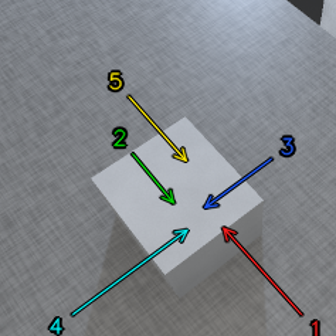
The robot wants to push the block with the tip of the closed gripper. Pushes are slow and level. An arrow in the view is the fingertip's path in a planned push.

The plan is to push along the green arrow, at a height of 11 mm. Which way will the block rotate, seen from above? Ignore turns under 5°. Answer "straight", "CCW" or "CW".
straight
